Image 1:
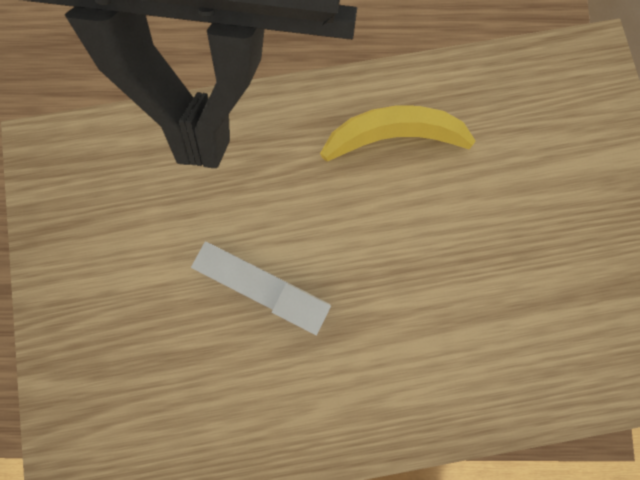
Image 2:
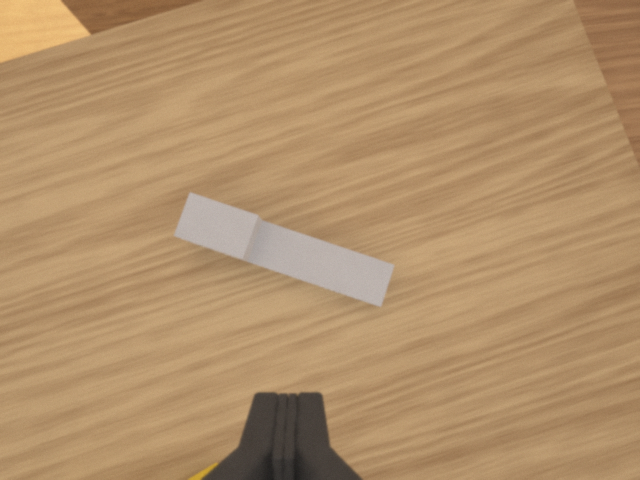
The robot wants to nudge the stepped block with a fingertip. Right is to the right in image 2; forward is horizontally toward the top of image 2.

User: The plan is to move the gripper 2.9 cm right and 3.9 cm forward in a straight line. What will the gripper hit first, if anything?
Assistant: Nothing
